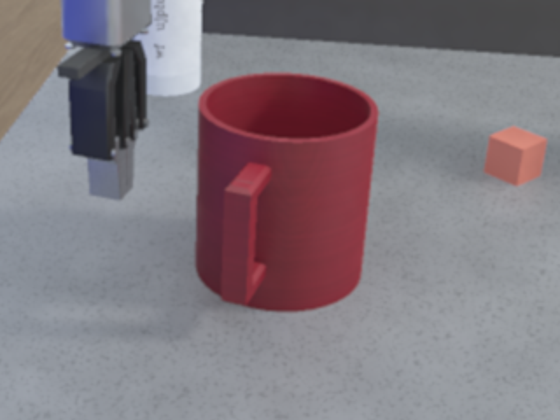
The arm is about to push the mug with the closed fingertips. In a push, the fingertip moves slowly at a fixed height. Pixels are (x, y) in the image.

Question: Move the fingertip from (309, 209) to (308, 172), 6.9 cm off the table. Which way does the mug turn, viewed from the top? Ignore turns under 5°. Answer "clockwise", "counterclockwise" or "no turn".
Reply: counterclockwise
